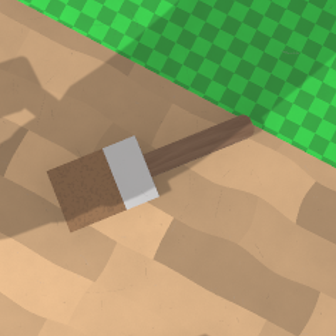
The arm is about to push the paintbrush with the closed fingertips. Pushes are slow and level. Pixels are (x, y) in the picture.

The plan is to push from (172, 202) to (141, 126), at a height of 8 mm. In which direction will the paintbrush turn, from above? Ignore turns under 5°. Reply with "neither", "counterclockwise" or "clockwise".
counterclockwise
